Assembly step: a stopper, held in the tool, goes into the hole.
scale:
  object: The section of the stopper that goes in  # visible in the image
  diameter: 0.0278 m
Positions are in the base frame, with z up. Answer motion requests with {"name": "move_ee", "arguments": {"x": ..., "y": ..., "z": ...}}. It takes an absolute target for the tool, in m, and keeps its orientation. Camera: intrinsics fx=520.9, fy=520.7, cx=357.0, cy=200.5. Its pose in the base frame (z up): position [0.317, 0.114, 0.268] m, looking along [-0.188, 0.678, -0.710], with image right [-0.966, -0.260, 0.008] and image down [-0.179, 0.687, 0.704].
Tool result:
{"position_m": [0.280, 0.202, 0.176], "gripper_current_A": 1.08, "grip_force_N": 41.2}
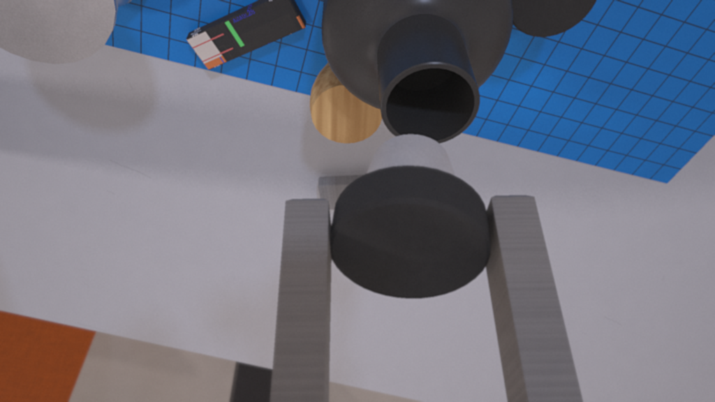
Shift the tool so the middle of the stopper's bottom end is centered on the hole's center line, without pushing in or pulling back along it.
{"name": "move_ee", "arguments": {"x": 0.272, "y": 0.200, "z": 0.176}}

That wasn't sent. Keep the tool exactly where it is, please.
{"name": "move_ee", "arguments": {"x": 0.280, "y": 0.202, "z": 0.176}}
